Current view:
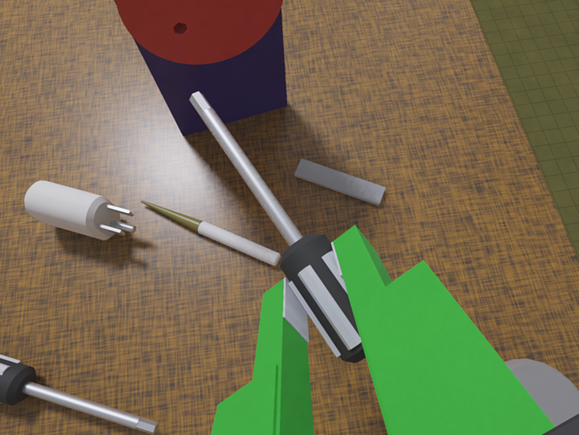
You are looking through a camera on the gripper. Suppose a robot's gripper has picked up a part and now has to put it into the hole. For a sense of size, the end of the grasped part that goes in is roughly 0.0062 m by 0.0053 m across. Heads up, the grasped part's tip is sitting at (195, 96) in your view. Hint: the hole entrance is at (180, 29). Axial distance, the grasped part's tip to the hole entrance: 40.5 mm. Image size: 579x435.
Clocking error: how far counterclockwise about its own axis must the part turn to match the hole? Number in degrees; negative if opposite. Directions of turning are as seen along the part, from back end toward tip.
-21
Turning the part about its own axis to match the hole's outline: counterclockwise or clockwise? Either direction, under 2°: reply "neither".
Clockwise
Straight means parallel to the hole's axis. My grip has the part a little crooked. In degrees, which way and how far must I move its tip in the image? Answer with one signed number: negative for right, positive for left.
-16°
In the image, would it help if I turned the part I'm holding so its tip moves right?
Yes
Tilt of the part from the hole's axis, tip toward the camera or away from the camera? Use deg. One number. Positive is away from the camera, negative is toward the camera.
-3
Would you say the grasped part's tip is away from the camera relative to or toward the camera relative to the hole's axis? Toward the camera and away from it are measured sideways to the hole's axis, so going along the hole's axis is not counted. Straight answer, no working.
Toward
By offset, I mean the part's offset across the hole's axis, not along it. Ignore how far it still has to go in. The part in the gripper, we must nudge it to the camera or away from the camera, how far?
Away from the camera, 1.6 mm.
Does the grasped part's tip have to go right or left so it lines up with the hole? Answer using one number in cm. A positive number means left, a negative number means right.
-0.21
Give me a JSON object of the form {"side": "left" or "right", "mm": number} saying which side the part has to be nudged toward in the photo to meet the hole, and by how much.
{"side": "right", "mm": 2.1}
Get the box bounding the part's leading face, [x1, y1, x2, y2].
[189, 91, 201, 101]
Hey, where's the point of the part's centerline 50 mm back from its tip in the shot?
(259, 188)
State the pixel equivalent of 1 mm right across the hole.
2.2
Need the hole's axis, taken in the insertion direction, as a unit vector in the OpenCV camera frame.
[-0.31, -0.88, 0.36]
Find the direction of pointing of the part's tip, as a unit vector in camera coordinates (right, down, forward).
[-0.55, -0.79, 0.27]
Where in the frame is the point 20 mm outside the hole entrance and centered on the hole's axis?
(190, 61)
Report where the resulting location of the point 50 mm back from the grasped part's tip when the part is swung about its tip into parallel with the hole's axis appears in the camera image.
(225, 199)
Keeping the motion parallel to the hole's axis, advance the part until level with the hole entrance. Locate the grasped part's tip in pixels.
(175, 27)
